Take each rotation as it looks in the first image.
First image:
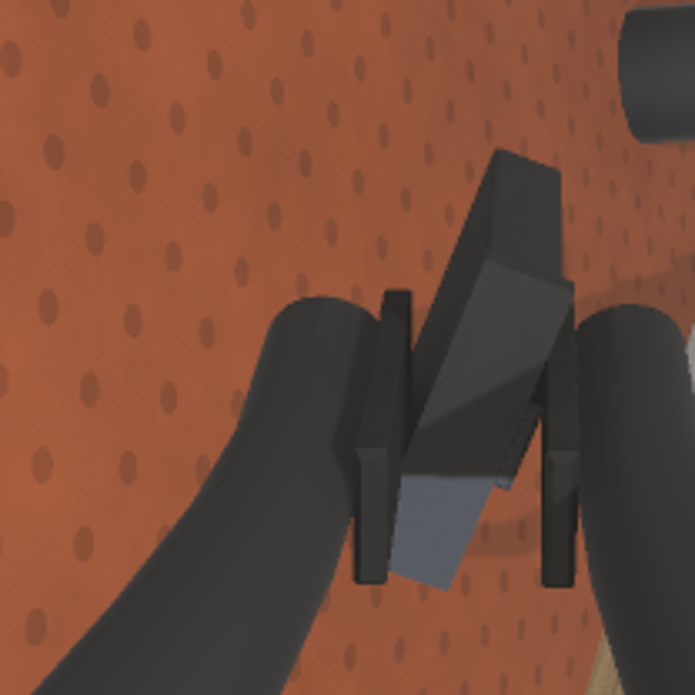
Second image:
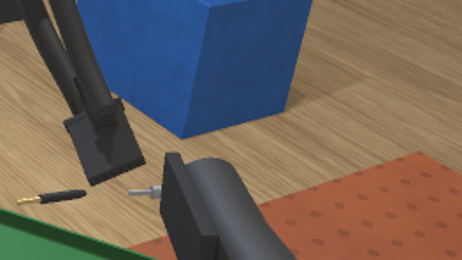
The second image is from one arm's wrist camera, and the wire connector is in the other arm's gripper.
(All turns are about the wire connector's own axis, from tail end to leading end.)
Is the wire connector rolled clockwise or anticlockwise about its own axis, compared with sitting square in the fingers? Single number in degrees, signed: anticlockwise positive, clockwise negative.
-20
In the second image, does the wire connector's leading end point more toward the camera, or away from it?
toward
